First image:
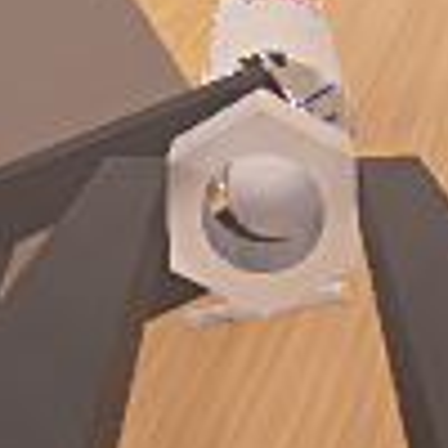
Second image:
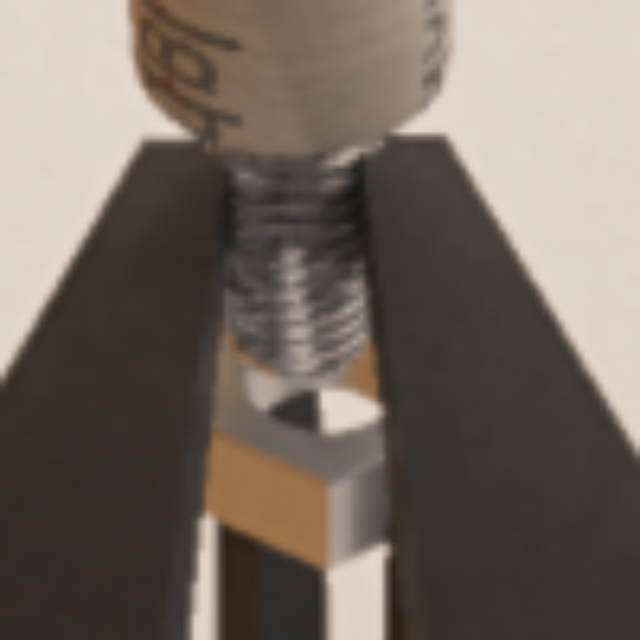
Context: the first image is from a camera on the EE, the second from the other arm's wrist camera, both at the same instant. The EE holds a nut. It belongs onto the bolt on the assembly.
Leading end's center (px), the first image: [263, 186]
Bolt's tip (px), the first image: [276, 188]
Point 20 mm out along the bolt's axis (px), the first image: [278, 259]
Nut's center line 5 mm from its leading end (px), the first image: [263, 202]
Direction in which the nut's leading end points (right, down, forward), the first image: [0.04, -0.17, 0.98]
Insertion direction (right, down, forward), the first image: [0.03, -0.17, 0.98]
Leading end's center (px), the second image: [323, 365]
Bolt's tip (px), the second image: [296, 322]
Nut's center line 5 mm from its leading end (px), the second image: [324, 417]
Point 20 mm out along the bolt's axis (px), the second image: [300, 520]
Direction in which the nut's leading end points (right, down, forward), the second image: [-0.03, -0.81, -0.59]
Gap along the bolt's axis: 3.6 mm
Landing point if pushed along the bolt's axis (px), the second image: [323, 326]
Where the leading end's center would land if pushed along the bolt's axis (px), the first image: [263, 175]
